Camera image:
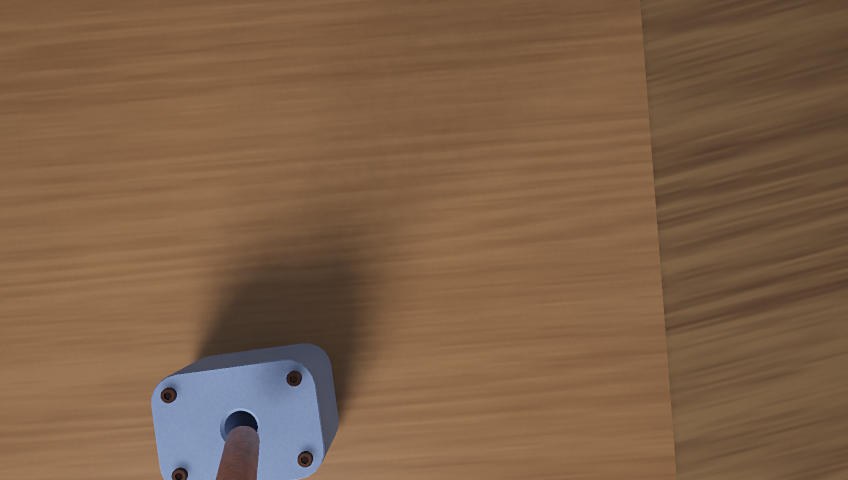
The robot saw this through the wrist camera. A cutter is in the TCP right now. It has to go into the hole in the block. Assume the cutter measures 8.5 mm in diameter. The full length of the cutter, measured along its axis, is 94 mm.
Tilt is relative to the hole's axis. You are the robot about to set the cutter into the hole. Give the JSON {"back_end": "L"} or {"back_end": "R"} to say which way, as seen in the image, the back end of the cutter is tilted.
{"back_end": "R"}

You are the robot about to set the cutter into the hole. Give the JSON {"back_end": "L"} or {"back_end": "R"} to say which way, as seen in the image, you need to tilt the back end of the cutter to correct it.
{"back_end": "L"}
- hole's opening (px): (240, 428)
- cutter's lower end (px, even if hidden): (242, 441)
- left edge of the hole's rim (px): (223, 428)
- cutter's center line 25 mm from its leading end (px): (237, 474)
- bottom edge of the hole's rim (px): (240, 445)
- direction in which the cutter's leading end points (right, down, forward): [-0.21, 0.00, 0.98]
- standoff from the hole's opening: 11 mm
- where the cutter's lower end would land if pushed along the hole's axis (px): (254, 429)
